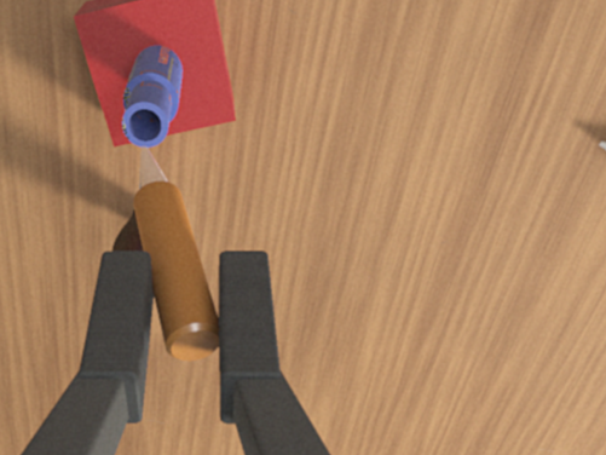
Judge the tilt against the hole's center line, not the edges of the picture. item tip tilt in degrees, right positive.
-16
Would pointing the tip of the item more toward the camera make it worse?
Yes
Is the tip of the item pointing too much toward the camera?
Yes
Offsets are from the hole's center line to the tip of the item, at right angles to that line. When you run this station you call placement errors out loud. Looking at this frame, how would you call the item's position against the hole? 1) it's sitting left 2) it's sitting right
2
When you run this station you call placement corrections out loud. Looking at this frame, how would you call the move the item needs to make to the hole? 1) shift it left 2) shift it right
1
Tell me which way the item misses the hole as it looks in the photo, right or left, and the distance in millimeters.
Right, 1 millimeter
